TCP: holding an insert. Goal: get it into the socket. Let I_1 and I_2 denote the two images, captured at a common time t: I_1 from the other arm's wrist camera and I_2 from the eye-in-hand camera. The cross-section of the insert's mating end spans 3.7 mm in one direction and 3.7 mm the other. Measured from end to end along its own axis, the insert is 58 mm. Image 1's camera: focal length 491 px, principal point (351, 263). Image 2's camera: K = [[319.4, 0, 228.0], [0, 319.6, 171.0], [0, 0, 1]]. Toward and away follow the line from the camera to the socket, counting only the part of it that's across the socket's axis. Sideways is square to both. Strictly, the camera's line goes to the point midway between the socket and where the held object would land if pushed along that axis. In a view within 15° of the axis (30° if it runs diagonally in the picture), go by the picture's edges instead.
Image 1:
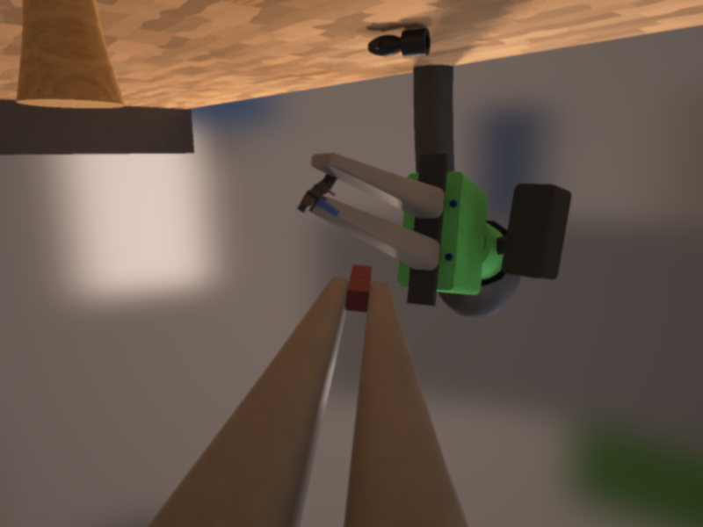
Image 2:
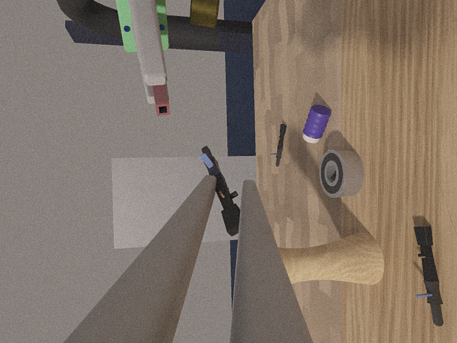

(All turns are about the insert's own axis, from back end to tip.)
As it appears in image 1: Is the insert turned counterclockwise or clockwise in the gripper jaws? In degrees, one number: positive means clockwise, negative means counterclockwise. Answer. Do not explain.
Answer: 29.8
